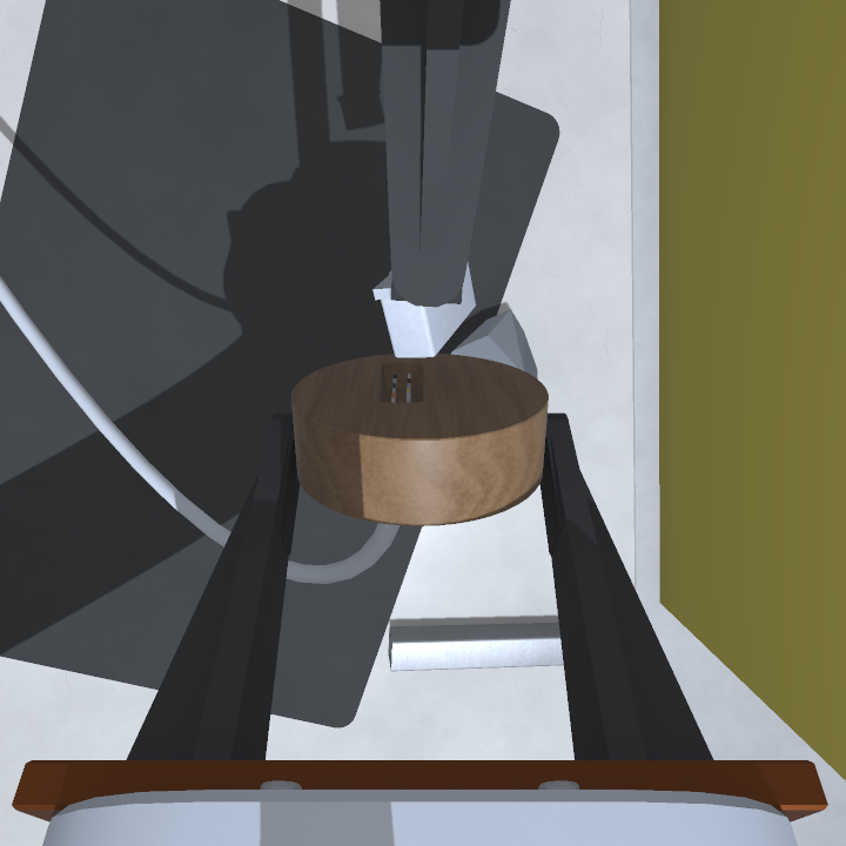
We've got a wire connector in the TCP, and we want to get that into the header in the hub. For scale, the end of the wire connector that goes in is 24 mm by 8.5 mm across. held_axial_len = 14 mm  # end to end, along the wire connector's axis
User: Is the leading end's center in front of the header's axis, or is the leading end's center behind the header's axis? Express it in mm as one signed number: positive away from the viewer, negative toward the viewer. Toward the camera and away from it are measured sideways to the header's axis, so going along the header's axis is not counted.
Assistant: 0
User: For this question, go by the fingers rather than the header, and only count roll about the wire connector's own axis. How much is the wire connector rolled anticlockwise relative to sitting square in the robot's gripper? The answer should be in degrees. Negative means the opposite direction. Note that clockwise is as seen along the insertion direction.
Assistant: -25
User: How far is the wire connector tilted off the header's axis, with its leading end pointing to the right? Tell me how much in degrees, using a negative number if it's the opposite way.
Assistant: 12
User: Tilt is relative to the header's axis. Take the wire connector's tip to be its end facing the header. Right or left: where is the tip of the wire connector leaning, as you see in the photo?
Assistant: right
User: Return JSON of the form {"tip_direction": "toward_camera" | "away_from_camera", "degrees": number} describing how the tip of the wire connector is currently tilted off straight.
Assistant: {"tip_direction": "away_from_camera", "degrees": 8}
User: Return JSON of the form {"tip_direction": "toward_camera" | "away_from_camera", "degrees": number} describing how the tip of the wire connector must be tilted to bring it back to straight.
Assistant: {"tip_direction": "toward_camera", "degrees": 8}
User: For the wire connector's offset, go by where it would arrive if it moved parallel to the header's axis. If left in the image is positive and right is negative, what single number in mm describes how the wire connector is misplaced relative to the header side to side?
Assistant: -7 mm
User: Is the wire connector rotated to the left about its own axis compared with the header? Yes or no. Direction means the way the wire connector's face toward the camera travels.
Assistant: Yes
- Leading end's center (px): (437, 330)
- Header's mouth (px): (401, 381)
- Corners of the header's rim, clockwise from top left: (381, 363), (423, 363), (423, 402), (375, 402)
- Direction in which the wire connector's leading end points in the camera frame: [0.21, 0.84, 0.49]
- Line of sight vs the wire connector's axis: 68 degrees
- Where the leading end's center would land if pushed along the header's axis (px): (437, 381)
